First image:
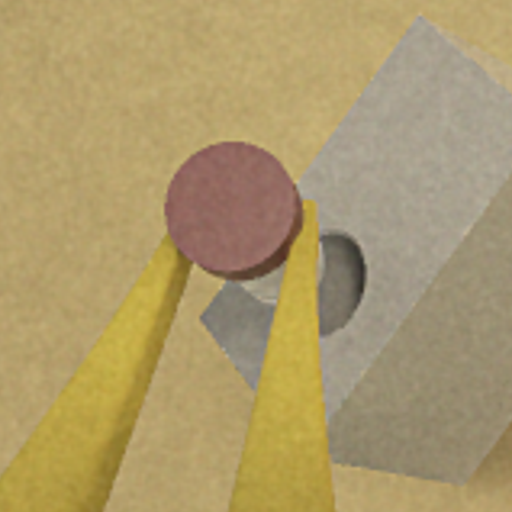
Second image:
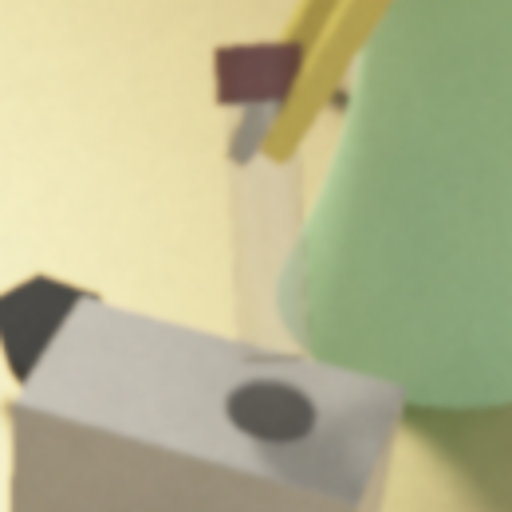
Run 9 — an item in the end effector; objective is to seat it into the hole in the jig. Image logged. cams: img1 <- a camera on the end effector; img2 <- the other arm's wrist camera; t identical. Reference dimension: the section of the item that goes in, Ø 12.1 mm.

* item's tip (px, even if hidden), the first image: [283, 264]
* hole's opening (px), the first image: [323, 282]
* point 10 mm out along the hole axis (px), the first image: [279, 268]
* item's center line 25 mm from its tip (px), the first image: [260, 239]
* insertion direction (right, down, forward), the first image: [0.56, 0.35, 0.75]
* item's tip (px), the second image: [274, 358]
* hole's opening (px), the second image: [272, 409]
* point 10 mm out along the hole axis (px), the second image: [279, 362]
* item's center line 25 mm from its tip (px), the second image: [265, 205]
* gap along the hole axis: 10.2 mm
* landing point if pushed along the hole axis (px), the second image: [267, 406]
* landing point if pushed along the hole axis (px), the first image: [328, 278]
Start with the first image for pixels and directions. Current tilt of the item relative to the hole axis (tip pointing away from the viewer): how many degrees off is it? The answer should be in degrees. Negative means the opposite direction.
34
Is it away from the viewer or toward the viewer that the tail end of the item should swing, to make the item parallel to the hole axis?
away
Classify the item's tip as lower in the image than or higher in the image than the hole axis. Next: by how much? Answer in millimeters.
higher, 0.8 mm
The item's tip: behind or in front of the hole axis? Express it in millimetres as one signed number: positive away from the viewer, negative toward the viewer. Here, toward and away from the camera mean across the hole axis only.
-0.8
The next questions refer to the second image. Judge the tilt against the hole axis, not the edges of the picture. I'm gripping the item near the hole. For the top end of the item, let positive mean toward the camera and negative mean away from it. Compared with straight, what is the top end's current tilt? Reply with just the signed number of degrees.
-33
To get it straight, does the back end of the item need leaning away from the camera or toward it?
Toward the camera
